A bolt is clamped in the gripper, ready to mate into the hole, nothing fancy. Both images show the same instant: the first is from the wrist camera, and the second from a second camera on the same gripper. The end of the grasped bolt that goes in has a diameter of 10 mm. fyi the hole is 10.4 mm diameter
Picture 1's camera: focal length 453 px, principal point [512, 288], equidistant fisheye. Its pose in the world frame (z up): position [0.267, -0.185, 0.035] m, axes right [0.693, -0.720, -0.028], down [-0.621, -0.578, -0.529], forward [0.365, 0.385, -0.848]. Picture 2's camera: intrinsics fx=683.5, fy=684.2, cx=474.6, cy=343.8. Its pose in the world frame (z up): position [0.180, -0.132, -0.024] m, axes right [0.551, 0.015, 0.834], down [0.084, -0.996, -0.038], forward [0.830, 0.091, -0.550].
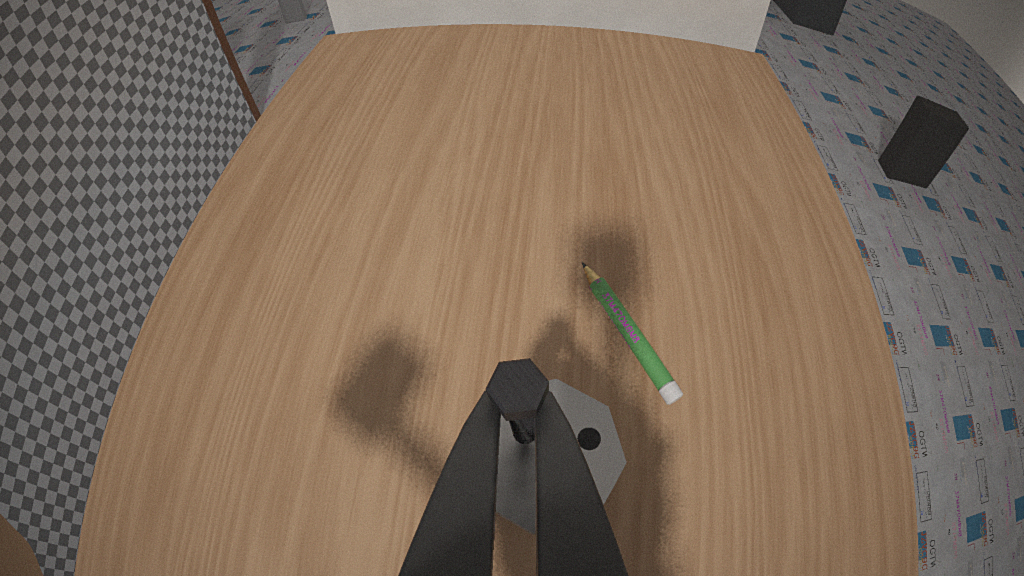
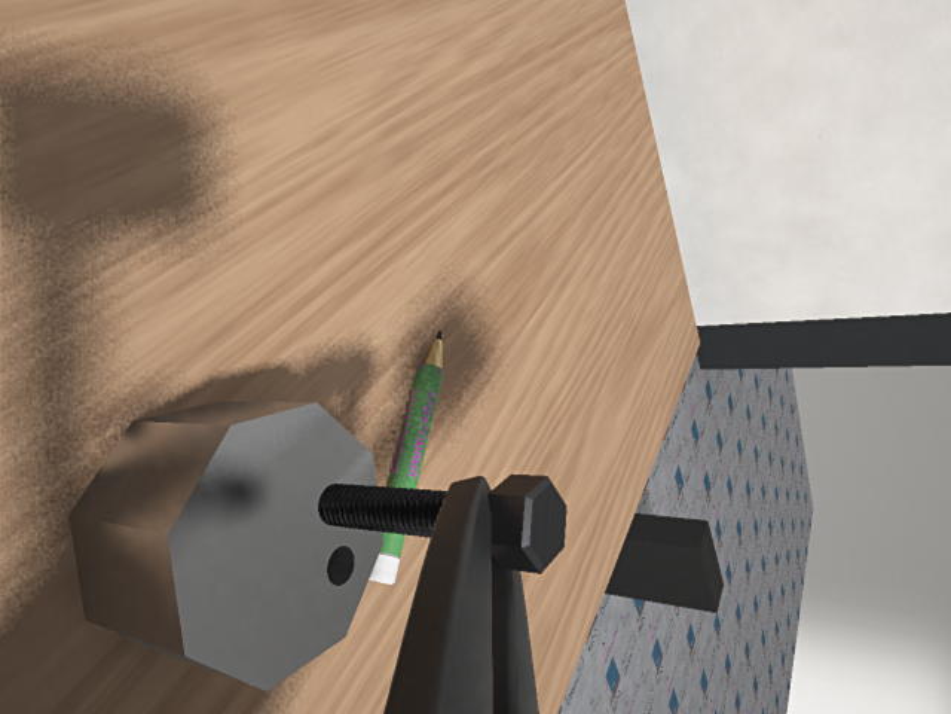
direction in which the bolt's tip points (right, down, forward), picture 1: [0.07, 0.53, 0.85]
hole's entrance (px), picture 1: [589, 438]
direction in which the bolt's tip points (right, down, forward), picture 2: [-0.82, 0.07, 0.57]
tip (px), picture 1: [525, 432]
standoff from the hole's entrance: 15 mm
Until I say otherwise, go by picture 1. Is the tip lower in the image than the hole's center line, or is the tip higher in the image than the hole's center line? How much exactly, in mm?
0 mm
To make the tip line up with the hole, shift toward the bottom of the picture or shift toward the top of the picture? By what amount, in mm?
0 mm
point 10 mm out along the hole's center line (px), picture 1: [592, 433]
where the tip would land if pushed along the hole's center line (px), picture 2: [288, 498]
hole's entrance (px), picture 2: [341, 565]
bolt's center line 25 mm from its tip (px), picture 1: [522, 415]
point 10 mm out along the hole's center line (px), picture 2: [369, 571]
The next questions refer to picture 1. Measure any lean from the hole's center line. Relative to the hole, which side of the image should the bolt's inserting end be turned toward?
Left
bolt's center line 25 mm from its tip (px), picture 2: [414, 512]
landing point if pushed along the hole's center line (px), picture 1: [525, 441]
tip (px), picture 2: [332, 504]
